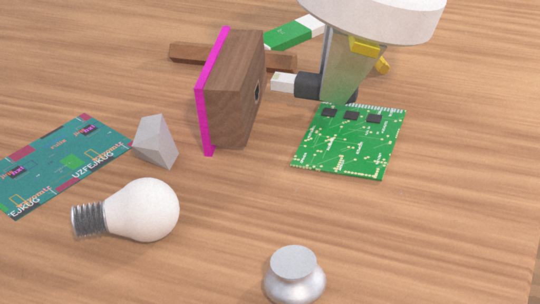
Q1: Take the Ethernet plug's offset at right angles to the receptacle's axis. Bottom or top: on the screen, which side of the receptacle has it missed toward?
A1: top

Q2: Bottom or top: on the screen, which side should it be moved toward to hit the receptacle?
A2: bottom

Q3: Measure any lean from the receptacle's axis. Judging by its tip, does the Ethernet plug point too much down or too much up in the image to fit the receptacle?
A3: up
